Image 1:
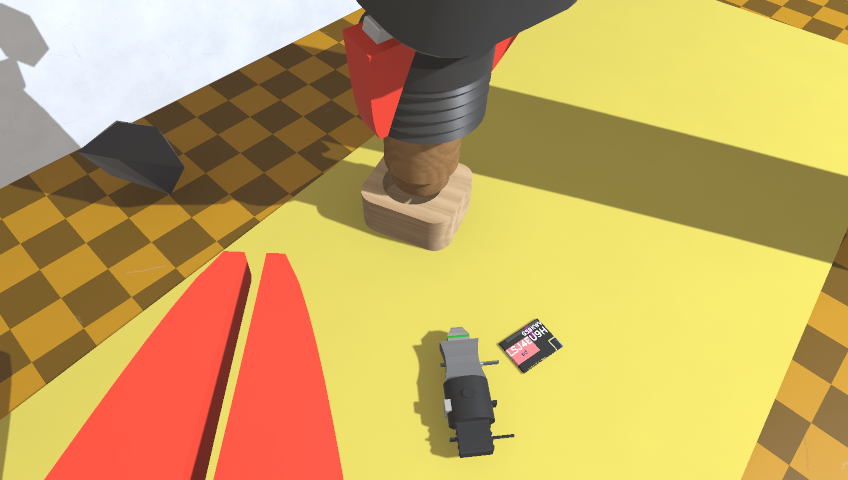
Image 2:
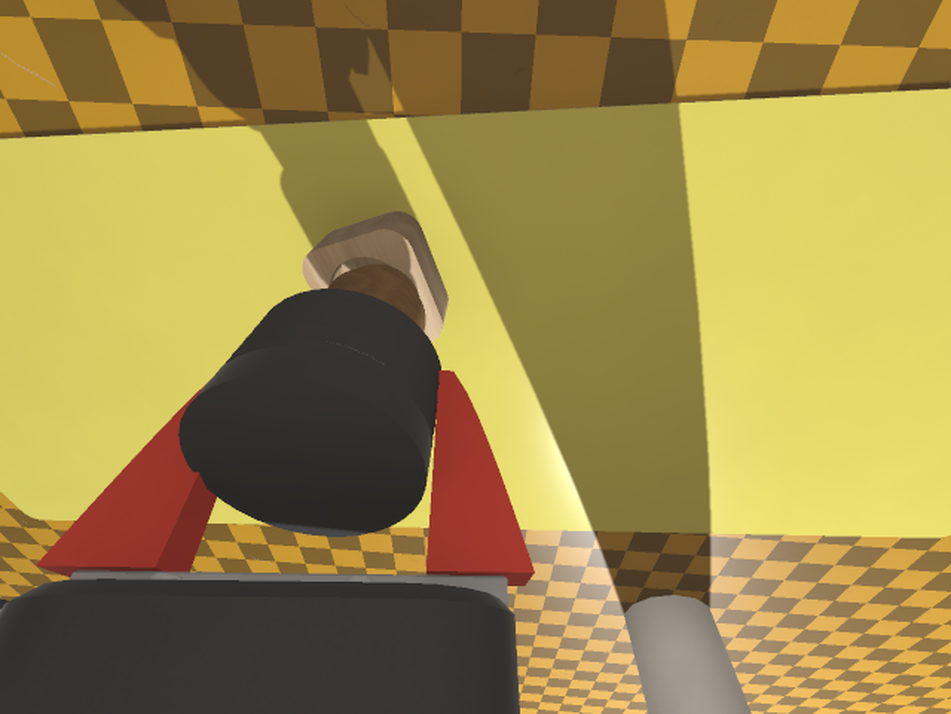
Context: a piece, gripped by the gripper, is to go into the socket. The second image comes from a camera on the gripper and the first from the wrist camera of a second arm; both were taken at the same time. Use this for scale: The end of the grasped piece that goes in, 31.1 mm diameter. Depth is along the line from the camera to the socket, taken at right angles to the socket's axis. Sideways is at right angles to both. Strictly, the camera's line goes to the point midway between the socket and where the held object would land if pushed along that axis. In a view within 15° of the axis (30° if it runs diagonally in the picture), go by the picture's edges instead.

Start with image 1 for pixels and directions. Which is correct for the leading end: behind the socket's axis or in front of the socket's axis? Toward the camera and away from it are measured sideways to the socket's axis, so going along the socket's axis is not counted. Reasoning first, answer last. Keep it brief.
Image 1: leading end at (420, 176), socket at (412, 182)
Image 2: leading end at (382, 298), socket at (369, 294)
Let g be the gap along the axis, d the offset away from image 1's camera, and s the offset to the right in image 1
s ≈ 4.2 mm
In image 1 it looks 3.2 mm out along the axis: 0.7 g + 0.72 d - 0.01 s = 3.2
In image 2 it looks -1.3 mm out along the axis: 0.52 g - 0.83 d + 0.21 s = -1.3
Solving: g = 1.2 mm, d = 3.4 mm
Final answer: Behind

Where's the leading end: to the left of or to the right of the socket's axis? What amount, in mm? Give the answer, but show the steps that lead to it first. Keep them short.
Leading end at (420, 176), socket at (412, 182)
Gap along the axis ≈ 1.2 mm
Pushed straight in, it lands at (420, 177)
Its miss has a component of 7.8 px to the right
Scale that way ≈ 1.86 px/mm
Offset = 7.8 / 1.86 = 4.2 mm
Final answer: Right, 4.2 mm
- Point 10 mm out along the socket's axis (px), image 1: (412, 168)
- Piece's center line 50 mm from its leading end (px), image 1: (424, 99)
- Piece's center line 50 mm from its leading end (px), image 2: (348, 375)
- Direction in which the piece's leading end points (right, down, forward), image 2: [0.03, -0.59, 0.81]
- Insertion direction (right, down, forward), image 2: [0.06, -0.57, 0.82]
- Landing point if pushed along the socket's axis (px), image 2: (383, 297)
